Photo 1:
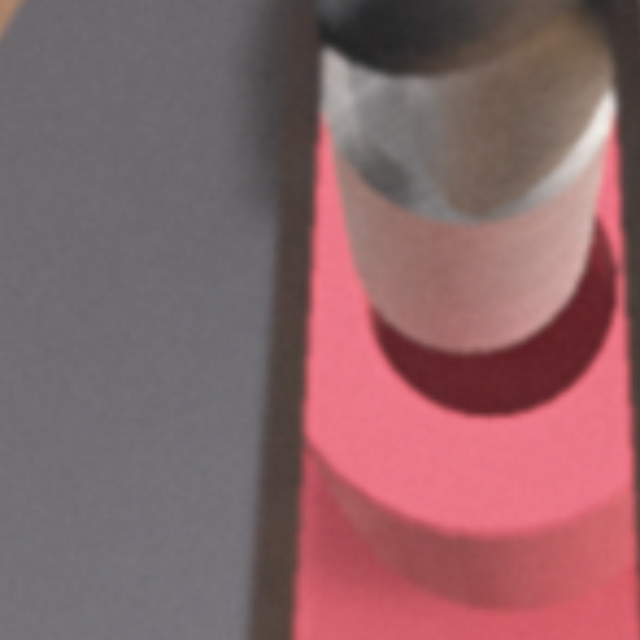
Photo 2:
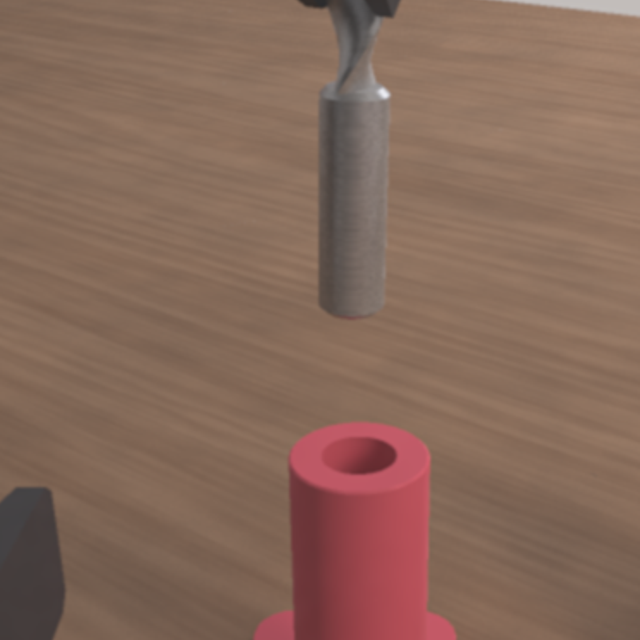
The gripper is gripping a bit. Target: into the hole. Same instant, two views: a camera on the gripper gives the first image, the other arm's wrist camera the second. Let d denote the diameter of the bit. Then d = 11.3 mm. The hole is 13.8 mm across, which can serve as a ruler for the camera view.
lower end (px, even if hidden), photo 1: (468, 228)
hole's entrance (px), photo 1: (490, 284)
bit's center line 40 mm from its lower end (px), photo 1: (468, 54)
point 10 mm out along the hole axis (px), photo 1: (486, 255)
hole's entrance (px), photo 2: (359, 455)
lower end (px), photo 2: (351, 308)
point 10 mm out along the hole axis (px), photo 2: (358, 405)
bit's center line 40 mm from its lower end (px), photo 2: (354, 75)
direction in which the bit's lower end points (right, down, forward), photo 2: [-0.03, 0.92, 0.40]
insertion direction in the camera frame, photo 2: [-0.01, 0.92, 0.39]
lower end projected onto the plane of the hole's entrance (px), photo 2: (352, 458)
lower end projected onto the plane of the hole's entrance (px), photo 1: (481, 314)
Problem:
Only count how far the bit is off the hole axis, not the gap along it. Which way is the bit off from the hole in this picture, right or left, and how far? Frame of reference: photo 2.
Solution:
Left, 1.2 mm
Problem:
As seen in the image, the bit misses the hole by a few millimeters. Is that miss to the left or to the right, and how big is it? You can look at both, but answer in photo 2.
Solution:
To the left, 1.2 mm
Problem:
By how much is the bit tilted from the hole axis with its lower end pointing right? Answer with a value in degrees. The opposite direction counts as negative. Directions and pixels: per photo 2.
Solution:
-1.3
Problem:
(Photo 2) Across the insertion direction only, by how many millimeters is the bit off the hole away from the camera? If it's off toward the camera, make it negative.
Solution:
-1.1 mm
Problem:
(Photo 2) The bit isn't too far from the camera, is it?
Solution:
No, it isn't.
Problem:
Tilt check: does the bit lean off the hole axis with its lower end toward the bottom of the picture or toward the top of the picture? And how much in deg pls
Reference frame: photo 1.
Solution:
down, 0.1 degrees
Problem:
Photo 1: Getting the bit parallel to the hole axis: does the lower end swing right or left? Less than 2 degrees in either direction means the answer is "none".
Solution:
none
